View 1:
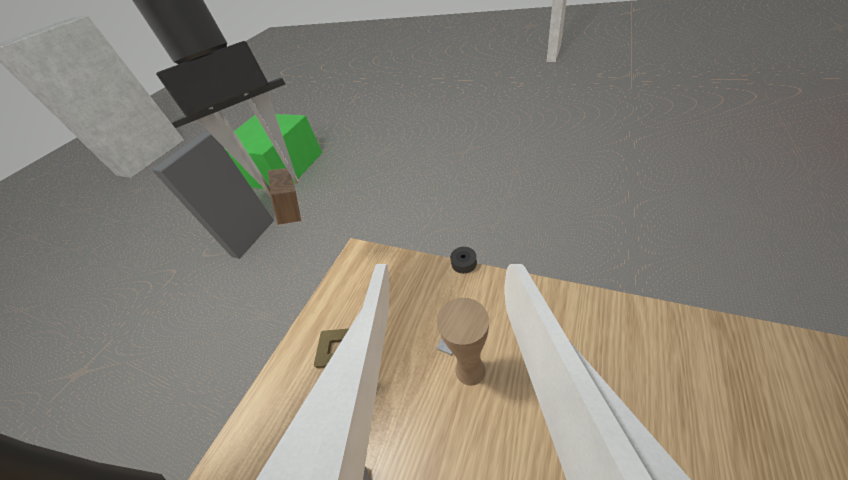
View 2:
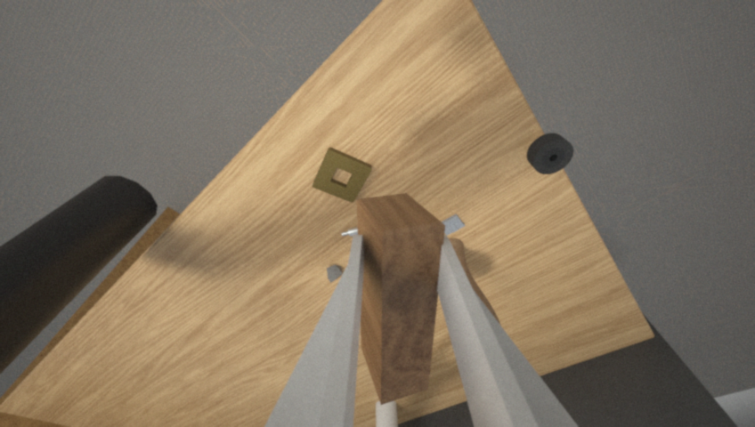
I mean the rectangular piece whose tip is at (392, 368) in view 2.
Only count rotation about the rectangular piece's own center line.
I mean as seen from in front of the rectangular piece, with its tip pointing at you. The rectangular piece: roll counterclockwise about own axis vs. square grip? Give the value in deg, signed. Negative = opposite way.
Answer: -18

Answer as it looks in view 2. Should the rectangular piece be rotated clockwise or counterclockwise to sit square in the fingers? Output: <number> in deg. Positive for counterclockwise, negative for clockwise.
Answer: -18

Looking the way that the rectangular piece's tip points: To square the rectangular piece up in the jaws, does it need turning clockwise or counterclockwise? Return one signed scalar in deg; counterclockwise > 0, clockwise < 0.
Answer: -18

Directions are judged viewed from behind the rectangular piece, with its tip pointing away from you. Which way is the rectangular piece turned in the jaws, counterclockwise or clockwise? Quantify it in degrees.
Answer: 18 deg counterclockwise
